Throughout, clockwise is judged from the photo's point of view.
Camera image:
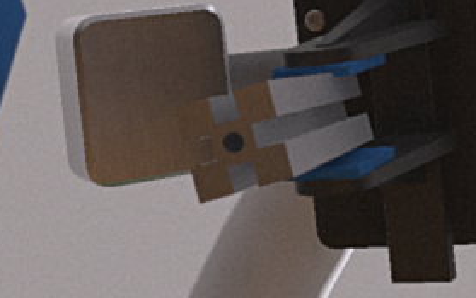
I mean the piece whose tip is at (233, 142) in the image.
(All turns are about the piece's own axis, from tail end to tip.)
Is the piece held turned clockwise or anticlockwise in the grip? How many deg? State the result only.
11° anticlockwise
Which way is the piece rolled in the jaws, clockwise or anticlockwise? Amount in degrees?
11° anticlockwise
